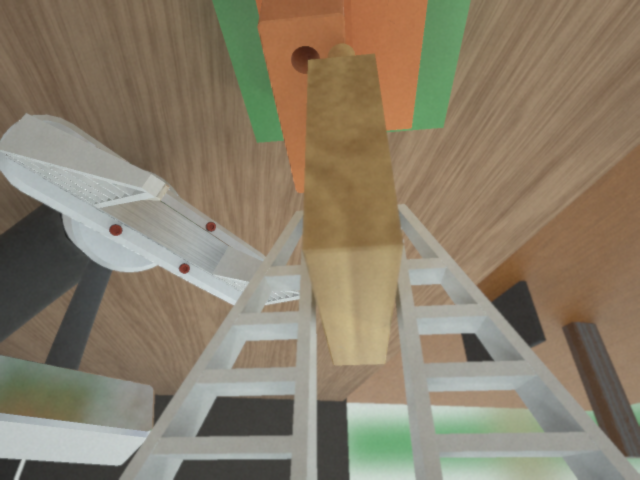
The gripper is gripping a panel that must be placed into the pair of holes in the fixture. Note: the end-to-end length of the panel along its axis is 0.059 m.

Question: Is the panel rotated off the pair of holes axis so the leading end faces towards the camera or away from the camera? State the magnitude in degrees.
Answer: 0 degrees
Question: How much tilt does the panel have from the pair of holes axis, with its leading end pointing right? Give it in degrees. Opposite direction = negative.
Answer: 0
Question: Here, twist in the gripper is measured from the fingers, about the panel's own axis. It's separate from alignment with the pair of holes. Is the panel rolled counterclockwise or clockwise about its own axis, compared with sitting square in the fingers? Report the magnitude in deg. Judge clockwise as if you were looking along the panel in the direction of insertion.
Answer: 0 degrees
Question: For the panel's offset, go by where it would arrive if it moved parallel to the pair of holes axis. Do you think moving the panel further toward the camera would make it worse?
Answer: Yes
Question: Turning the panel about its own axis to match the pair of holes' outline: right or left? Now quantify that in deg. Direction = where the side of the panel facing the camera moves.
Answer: 0 degrees
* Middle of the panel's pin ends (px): (345, 121)
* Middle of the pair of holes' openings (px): (314, 124)
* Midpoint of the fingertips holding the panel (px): (350, 213)
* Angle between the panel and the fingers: 0 degrees
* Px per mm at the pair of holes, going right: 3.5
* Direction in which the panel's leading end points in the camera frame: [0.00, -0.83, 0.55]
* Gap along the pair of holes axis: 0.0005 m
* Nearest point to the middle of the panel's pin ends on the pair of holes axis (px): (314, 125)
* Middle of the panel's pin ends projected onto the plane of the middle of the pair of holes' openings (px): (345, 120)
